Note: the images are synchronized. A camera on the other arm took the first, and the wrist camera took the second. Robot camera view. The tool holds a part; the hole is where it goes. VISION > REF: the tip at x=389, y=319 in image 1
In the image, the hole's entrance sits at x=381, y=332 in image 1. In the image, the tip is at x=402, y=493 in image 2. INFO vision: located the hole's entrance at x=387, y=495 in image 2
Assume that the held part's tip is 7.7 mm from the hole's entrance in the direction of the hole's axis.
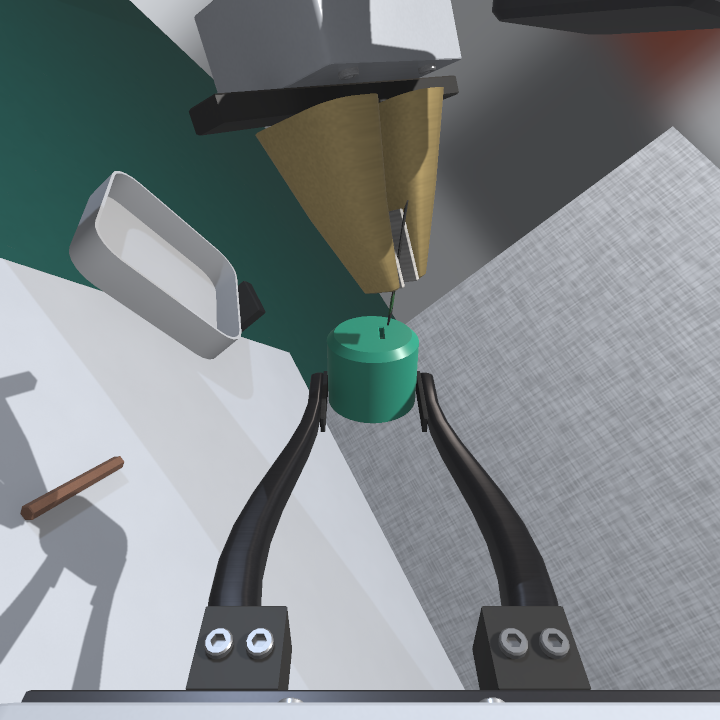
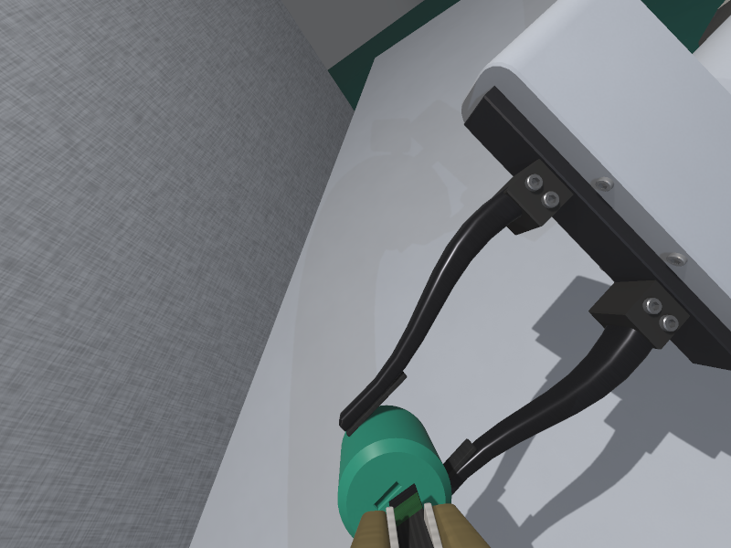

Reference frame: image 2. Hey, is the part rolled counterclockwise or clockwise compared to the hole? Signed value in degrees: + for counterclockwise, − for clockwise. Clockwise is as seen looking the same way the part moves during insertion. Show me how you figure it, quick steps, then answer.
Across its tip, its midline runs from x=389, y=502 to x=414, y=484
Matched to the hole, that would run from x=391, y=505 to x=413, y=481
So it's rolled about 11° clockwise
Answer: -11
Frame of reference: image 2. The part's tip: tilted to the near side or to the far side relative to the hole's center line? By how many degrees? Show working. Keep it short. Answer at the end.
Tip at x=402, y=493
10 mm back along its center line: x=408, y=519
If it were straight, that would be at x=409, y=524
The difference has a component of 5.2 px to the near side
At about 4.8 px/mm, that's 5.2 / 4.8 = 1.1 mm
Its back end leans asin(1.1 / 10) = 6° that way, so its tip points to the far side
Answer: Far side, 6 degrees
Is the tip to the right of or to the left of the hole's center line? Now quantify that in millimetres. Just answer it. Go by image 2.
Right, 3.8 mm
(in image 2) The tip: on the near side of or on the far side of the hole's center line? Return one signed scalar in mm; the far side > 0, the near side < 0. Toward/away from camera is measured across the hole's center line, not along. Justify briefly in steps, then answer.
Image 2: tip at x=402, y=493, hole at x=387, y=495
Image 1: tip at x=389, y=319, hole at x=381, y=332
Let g be the gap along the axis, d the offset away from image 2's camera, and s the offset to the right in image 2
s ≈ 3.8 mm
In image 2 it looks 0.1 mm out along the axis: 0.56 g + 0.83 d - 0.03 s = 0.1
In image 1 it looks 4.2 mm out along the axis: 0.89 g + 0.23 d - 0.4 s = 4.2
Solving: g = 7.7 mm, d = -4.9 mm
Answer: -4.9
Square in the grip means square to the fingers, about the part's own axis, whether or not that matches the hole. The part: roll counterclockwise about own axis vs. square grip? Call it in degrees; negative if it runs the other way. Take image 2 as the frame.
29
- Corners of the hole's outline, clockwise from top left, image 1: x=378, y=327, x=383, y=327, x=384, y=338, x=379, y=338
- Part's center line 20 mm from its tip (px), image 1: x=397, y=262
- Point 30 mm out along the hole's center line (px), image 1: x=383, y=247
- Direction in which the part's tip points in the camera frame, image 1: [-0.09, 0.83, 0.55]
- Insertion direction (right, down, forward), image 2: [-0.04, 0.04, 1.00]
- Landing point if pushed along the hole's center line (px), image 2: x=397, y=474
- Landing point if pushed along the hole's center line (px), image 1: x=388, y=340
